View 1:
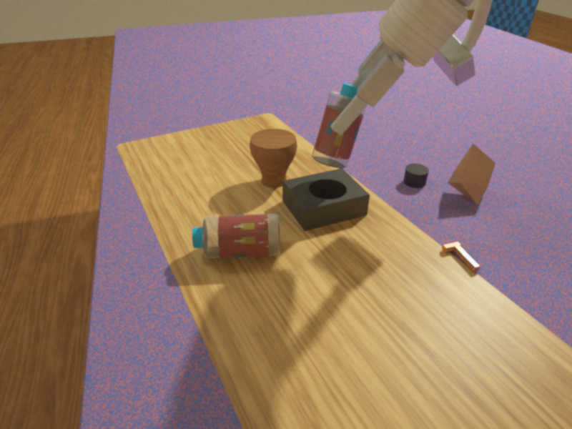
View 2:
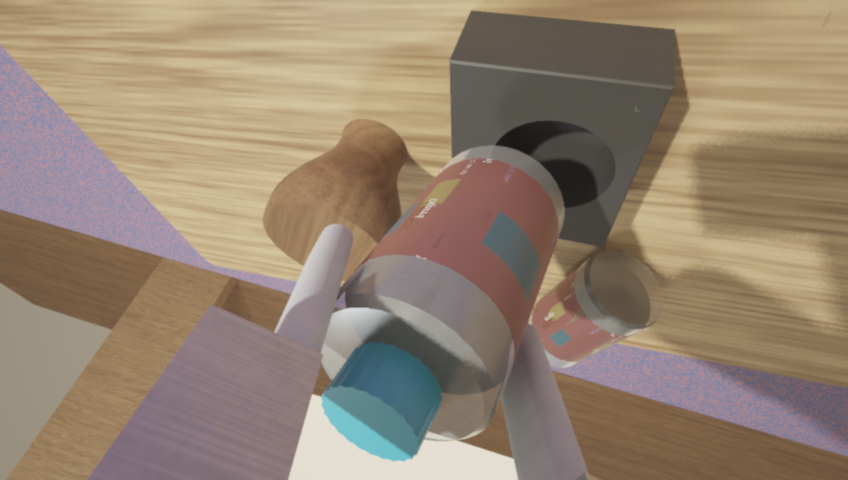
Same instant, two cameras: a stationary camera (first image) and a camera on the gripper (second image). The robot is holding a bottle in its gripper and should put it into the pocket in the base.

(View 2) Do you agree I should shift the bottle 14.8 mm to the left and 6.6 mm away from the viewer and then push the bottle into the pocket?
Not yet. That move goes the wrong way. Swing the bottle's rear end 8 deg to the right and 19 deg away from the viewer, pivoting on its leading end. Shift the bottle 14.8 mm to the right and 6.6 mm away from the viewer. Then guide it straight in.
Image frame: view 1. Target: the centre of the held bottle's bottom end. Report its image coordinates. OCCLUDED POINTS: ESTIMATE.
[328, 162]
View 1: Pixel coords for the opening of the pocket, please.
[327, 188]
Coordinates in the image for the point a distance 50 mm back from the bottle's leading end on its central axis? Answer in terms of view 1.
[341, 121]
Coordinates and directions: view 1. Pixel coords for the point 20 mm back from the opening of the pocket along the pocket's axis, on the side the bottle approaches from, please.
[328, 174]
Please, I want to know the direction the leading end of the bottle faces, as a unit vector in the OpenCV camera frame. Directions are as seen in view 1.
[-0.25, 0.90, 0.37]
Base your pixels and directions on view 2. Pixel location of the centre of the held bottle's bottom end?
[498, 204]
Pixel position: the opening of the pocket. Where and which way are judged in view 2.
[550, 168]
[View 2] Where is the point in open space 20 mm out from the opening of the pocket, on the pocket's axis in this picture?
[542, 209]
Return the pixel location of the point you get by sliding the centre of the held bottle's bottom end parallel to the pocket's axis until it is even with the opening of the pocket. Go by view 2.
[513, 148]
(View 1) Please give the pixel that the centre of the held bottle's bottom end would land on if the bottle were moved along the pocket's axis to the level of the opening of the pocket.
[327, 181]
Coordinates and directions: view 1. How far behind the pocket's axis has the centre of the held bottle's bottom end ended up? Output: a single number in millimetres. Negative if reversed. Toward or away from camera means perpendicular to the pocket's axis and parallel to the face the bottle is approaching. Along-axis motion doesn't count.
+16.2
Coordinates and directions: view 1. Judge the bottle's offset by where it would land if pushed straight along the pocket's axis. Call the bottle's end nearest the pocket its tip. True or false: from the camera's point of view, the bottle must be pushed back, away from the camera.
False
